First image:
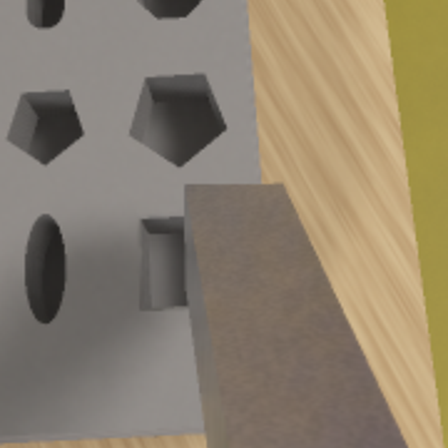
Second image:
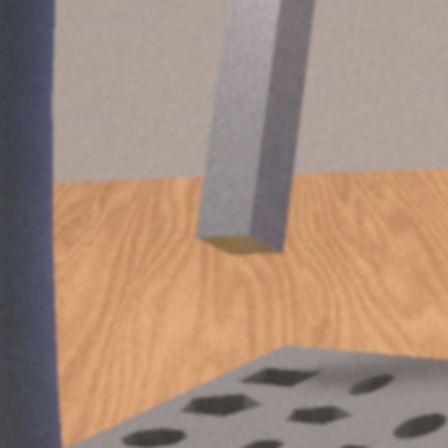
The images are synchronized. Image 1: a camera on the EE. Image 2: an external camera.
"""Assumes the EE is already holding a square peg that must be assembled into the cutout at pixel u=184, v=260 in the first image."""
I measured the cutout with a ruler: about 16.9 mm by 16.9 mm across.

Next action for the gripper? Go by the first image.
Swing the square peg's upper end 5.5° to the left and 26.8° toward the top of the picture, pivoting on its leading end. Twist it 2.8° anticlockwise, as seen from its upper end. Shift the square peg 10 mm to the left. Then push it straight in.
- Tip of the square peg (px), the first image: (234, 233)
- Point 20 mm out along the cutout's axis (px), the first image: (178, 245)
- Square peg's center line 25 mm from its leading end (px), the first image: (249, 289)
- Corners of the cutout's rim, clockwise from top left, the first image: (139, 218), (224, 213), (230, 303), (143, 308)
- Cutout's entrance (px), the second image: (278, 375)
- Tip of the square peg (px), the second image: (239, 245)
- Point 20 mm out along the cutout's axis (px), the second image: (275, 302)
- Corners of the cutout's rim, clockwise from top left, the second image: (234, 381), (267, 365), (322, 370), (290, 386)
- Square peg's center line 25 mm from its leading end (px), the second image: (251, 155)
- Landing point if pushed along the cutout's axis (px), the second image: (246, 371)
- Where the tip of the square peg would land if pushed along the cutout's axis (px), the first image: (237, 260)
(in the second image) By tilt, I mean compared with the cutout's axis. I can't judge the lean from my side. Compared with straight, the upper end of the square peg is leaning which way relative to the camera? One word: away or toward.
away
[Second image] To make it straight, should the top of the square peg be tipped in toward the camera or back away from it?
It should be tipped 25.7 degrees in toward the camera.
